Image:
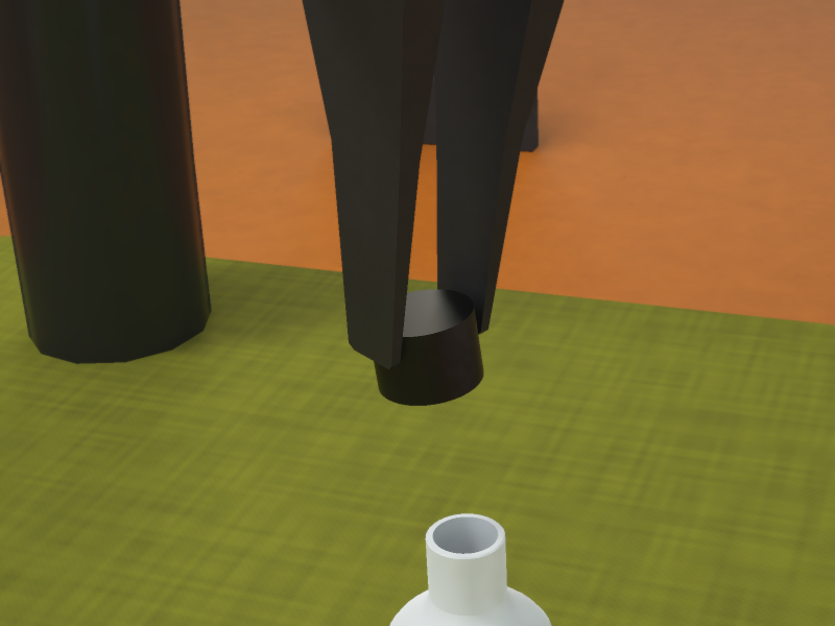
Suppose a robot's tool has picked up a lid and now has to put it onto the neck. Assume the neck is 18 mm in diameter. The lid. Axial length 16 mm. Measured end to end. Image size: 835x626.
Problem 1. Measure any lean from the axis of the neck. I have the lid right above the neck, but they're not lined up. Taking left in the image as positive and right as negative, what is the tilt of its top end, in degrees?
6°

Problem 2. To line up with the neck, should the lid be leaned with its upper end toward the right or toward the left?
Its upper end should be leaned toward the right.

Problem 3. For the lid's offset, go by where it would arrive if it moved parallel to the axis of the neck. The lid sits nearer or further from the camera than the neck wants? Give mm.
Further, 6 mm.

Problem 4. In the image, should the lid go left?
No

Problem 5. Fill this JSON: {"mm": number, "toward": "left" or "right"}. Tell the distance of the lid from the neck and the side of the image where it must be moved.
{"mm": 6, "toward": "right"}
